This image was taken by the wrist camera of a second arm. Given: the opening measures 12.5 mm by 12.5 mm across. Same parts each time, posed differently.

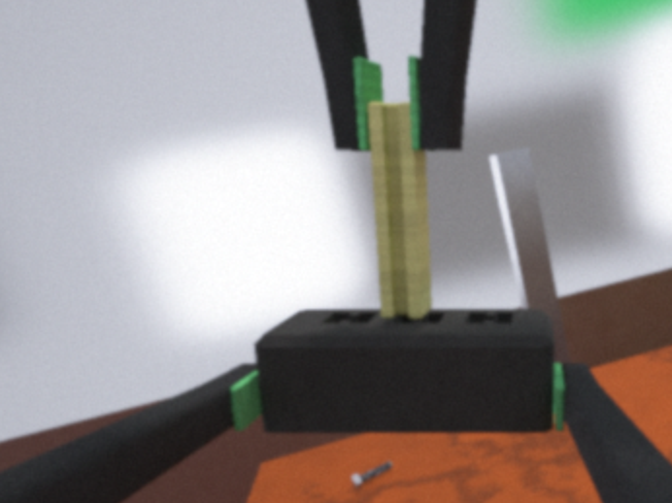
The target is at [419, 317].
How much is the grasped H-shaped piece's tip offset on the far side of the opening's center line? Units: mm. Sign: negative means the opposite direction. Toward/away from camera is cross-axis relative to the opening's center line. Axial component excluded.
-1
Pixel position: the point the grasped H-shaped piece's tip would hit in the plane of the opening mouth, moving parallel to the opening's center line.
[407, 319]

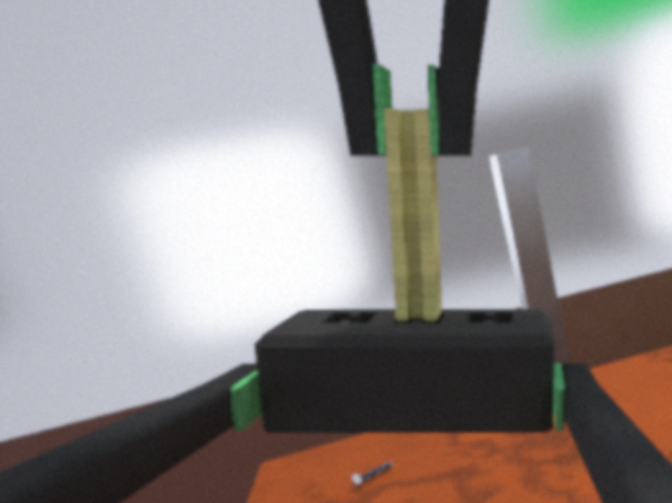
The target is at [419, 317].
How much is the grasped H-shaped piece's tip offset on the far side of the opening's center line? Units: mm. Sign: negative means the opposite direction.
0
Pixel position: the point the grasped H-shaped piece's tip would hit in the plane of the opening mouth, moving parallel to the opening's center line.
[419, 317]

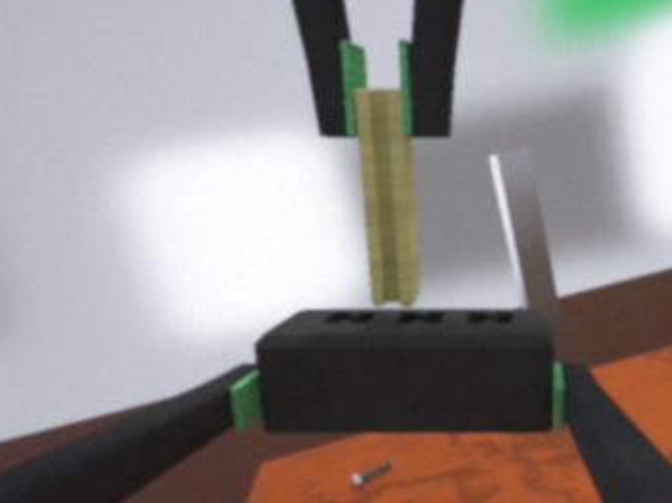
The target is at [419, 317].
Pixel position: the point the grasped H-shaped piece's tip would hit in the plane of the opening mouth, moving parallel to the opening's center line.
[397, 318]

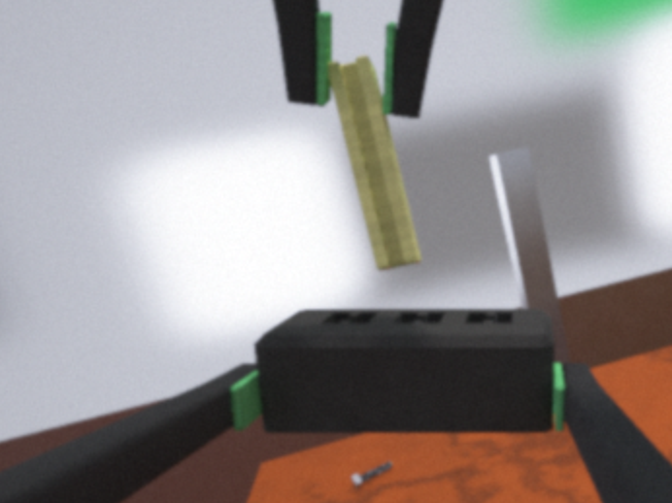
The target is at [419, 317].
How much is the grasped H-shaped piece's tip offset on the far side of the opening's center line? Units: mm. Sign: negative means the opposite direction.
3
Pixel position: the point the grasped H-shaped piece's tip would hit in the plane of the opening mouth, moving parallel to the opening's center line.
[403, 316]

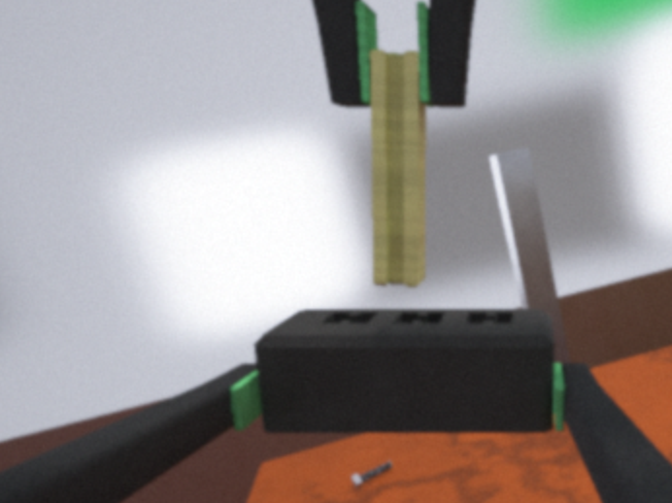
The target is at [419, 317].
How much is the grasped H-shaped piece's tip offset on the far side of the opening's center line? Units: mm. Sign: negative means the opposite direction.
-11
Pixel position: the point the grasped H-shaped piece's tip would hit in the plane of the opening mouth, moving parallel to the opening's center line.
[402, 329]
